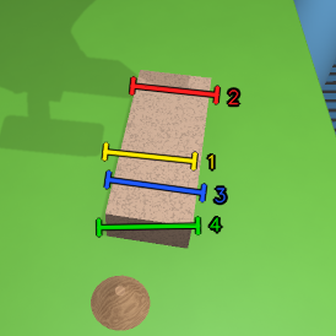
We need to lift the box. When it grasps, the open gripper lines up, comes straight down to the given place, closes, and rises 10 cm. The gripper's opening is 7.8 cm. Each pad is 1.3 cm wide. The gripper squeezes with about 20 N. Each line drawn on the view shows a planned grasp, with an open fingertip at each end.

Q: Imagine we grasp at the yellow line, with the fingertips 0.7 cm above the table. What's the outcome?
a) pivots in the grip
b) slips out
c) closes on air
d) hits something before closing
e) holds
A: d
